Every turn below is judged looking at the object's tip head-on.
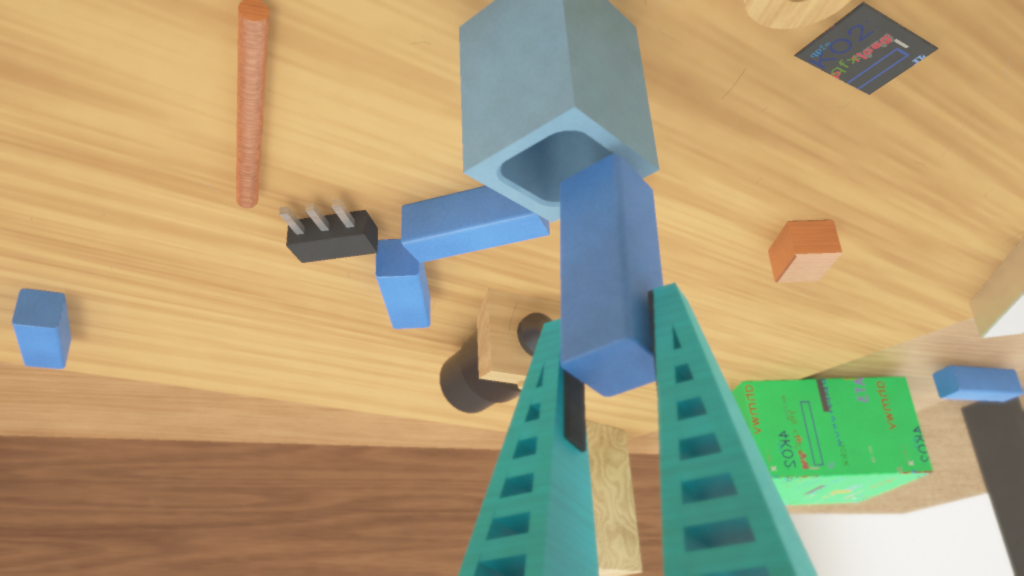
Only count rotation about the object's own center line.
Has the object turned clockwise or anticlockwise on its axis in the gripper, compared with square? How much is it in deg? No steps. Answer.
clockwise, 8°

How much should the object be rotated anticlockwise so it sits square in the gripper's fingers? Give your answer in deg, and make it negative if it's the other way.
+8
